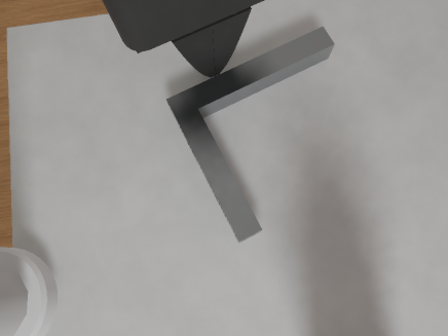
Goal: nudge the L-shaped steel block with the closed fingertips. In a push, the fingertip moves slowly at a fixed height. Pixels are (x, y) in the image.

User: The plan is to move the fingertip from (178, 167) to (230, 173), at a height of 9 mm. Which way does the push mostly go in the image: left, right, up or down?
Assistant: right

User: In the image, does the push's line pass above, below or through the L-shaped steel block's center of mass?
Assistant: Below it

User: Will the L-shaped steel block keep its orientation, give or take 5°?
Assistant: No
